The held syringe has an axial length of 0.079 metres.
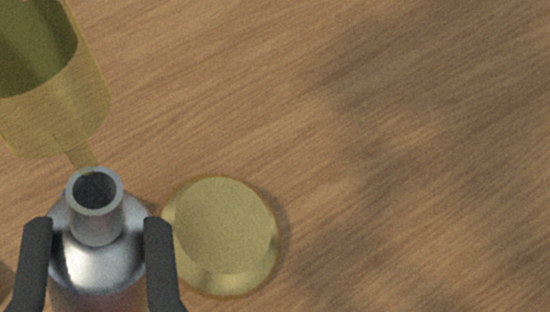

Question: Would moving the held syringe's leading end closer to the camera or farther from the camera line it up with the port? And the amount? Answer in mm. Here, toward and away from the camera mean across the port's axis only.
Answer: Farther, 0.6 mm
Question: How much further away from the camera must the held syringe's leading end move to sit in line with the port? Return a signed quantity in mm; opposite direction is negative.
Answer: 0.6
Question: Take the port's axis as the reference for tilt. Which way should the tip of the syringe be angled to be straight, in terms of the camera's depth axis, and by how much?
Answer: Away from the camera, 7.7°
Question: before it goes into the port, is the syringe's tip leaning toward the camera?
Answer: yes
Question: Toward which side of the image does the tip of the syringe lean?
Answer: Right
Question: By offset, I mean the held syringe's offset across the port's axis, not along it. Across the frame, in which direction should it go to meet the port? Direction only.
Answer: right
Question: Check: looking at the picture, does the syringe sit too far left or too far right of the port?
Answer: Too far left
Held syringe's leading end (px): (87, 166)
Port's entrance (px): (94, 189)
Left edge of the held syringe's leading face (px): (77, 169)
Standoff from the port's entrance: 8.8 mm
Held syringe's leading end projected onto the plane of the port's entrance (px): (89, 192)
